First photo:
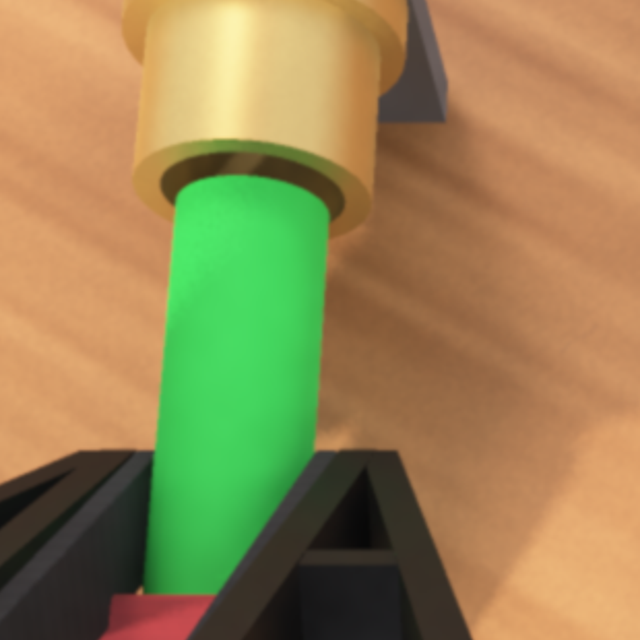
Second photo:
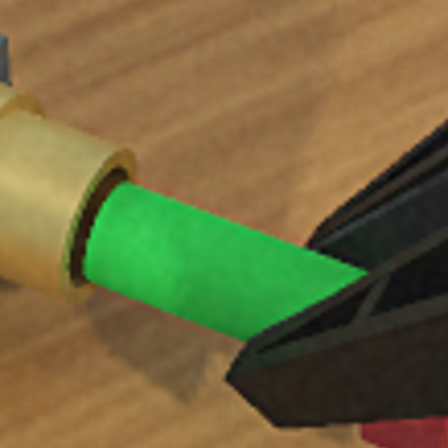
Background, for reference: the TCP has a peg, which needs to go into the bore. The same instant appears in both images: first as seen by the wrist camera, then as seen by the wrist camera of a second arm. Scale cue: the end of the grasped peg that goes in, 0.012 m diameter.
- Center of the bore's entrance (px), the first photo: [253, 194]
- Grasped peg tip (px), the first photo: [253, 210]
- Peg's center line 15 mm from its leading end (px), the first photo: [240, 384]
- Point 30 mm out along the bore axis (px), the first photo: [225, 552]
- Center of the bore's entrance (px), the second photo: [99, 227]
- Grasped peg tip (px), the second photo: [109, 232]
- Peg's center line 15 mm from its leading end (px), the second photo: [230, 278]
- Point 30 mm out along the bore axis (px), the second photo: [344, 321]
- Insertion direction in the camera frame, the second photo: [-0.89, -0.33, 0.30]
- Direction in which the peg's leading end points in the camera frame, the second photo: [-0.89, -0.33, 0.30]
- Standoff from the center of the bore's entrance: 1 mm
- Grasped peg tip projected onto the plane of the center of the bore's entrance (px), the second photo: [100, 228]
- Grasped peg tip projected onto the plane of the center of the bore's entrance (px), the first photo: [254, 196]

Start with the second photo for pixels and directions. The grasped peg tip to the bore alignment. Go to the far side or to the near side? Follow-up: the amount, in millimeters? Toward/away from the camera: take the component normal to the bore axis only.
0 mm

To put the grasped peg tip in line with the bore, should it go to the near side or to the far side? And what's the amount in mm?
0 mm

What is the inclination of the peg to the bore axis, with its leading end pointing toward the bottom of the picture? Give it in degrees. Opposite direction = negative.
0
